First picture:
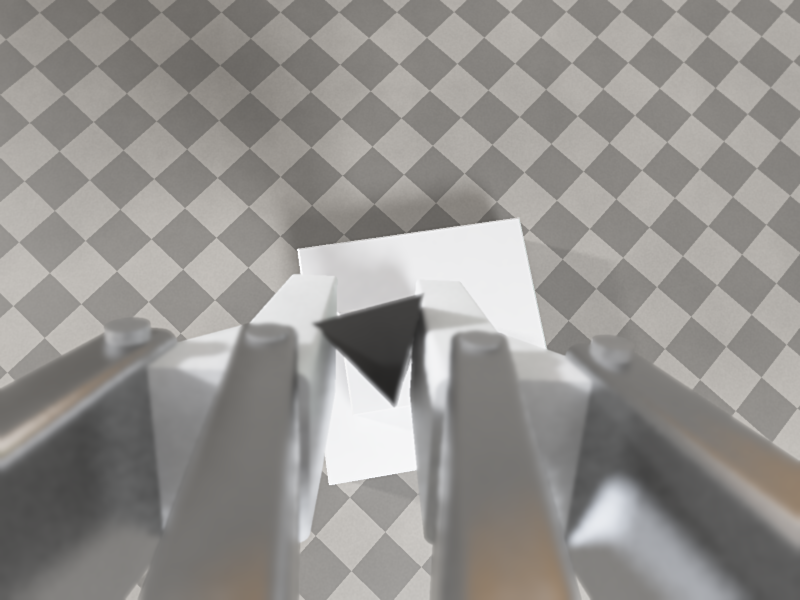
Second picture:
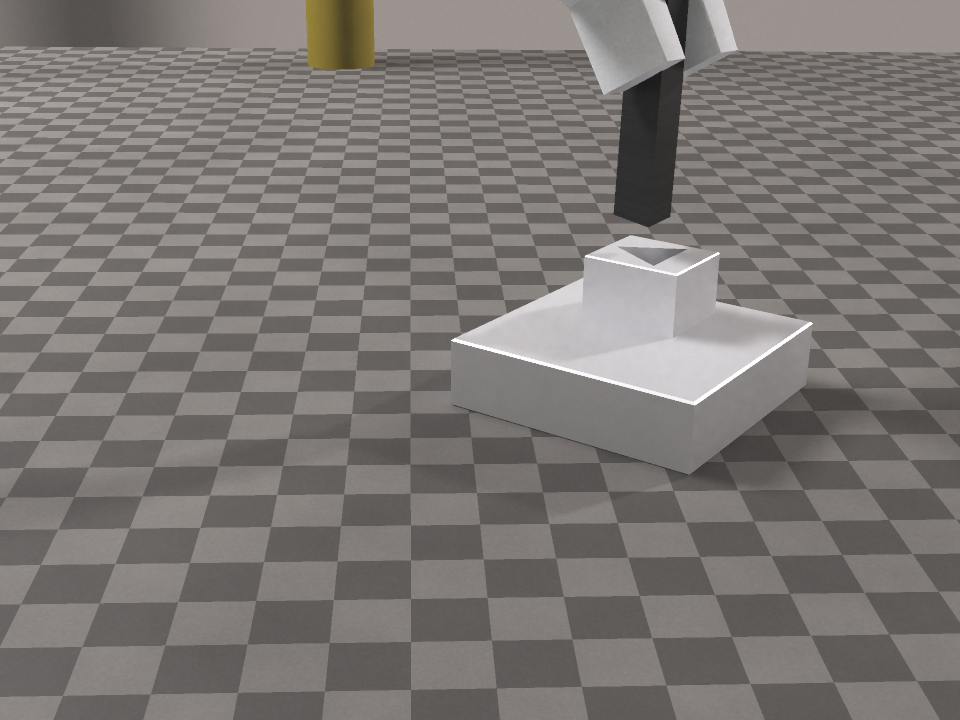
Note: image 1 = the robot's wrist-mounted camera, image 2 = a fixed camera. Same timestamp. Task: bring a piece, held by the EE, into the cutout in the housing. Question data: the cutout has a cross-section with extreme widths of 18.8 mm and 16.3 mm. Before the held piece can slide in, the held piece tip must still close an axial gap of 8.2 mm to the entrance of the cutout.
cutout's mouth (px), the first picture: [391, 355]
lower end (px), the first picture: [387, 370]
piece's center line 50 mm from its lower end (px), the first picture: [380, 351]
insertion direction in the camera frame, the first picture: [-0.05, 0.19, 0.98]
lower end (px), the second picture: [643, 219]
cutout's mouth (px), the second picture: [652, 253]
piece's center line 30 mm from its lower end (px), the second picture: [653, 105]
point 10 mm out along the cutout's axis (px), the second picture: [654, 216]
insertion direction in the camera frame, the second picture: [-0.01, 0.93, 0.37]
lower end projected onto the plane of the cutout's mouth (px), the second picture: [642, 249]
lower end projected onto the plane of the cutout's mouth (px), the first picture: [386, 372]
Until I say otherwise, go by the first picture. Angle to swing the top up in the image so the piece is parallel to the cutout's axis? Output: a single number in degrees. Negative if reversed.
0
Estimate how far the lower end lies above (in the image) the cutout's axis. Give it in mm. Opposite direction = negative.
-4.3
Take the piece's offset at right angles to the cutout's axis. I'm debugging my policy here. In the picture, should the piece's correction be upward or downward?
Upward
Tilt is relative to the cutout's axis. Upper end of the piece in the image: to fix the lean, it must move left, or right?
right
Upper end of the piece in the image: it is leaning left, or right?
left
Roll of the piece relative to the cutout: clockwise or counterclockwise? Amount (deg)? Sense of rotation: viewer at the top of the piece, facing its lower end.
counterclockwise, 6 degrees
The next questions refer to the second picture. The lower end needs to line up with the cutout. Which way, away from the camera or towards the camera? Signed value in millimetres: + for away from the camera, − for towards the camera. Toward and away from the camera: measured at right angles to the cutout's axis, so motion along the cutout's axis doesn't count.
-3.5
